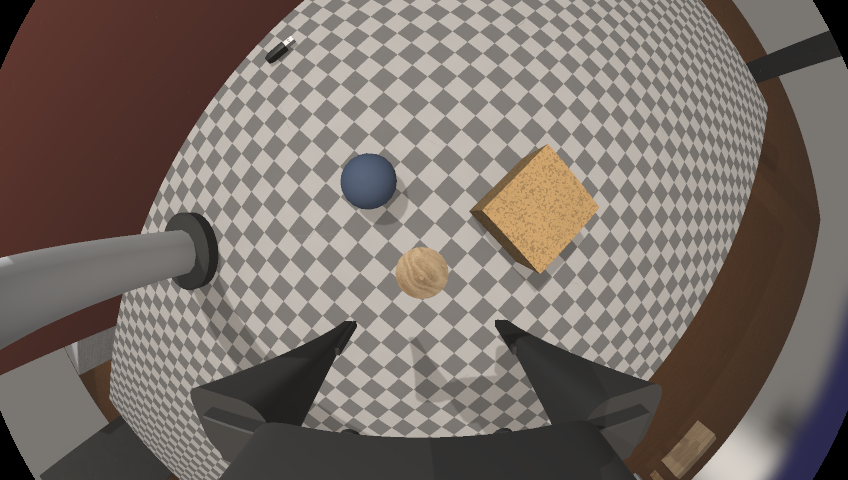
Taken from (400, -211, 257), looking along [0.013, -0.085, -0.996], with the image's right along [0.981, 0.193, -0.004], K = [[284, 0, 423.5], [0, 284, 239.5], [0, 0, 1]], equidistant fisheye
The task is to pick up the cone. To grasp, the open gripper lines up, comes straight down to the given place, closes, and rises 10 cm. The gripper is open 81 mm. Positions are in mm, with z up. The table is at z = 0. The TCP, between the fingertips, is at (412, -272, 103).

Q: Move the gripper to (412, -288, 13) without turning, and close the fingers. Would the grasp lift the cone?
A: No.
